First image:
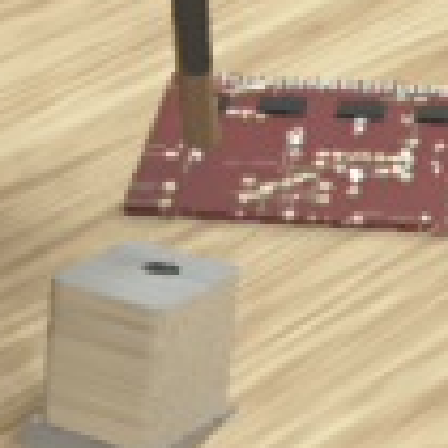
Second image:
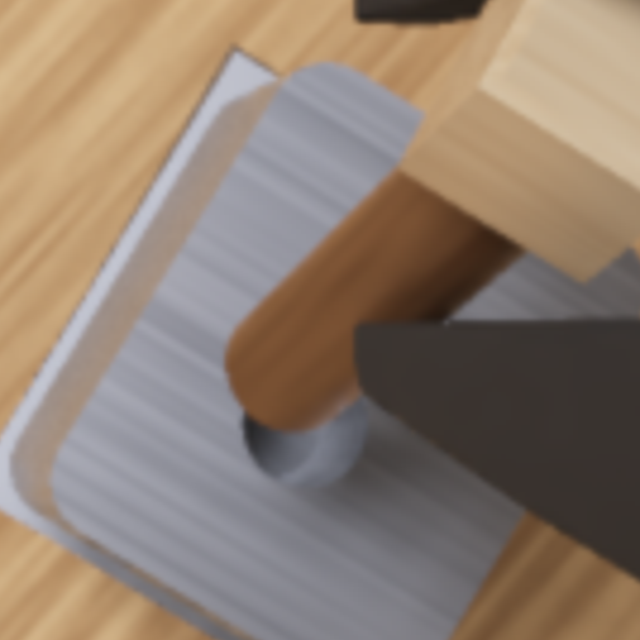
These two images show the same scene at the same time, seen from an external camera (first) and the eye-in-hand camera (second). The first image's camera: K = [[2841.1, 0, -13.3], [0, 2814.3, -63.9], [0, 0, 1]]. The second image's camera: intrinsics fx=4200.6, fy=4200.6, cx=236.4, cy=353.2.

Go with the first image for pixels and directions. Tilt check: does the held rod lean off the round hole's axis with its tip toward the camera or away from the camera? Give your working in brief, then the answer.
If it were straight, the held rod would be seen about 74° from end-on
It's seen about 57° from end-on
Its rear end leans 74 - 57 = 17° toward the camera, so its tip points away from the camera
=> Away
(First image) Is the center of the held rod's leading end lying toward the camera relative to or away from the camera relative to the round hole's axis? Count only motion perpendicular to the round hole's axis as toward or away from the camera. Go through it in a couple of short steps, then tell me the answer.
Tip at (200, 139), round hole at (161, 269)
Gap along the axis ≈ 20.9 mm
Pushed straight in, it lands at (188, 277)
Its miss has a component of 5.4 px toward the camera
Scale that way ≈ 2.25 px/mm
Offset = 5.4 / 2.25 = 2.4 mm
=> Toward
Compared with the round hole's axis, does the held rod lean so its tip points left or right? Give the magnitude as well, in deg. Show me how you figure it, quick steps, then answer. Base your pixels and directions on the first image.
Tip at (200, 139)
10 mm back along its center line: (195, 80)
If it were straight, that would be at (206, 72)
The difference has a component of 10.0 px left
At about 7.08 px/mm, that's 10.0 / 7.08 = 1.4 mm
Its rear end leans asin(1.4 / 10) = 8° that way, so its tip points right
=> Right, 8°
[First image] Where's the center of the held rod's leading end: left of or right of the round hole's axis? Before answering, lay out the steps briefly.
Tip at (200, 139), round hole at (161, 269)
Gap along the axis ≈ 20.9 mm
Pushed straight in, it lands at (188, 277)
Its miss has a component of 27.9 px right
Scale that way ≈ 6.92 px/mm
Offset = 27.9 / 6.92 = 4.0 mm
=> Right
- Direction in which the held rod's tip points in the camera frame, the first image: [0.10, 0.87, 0.48]
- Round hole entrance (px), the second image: (305, 424)
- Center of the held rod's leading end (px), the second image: (289, 367)
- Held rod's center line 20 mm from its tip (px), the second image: (455, 213)
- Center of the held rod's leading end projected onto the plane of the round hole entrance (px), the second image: (220, 365)
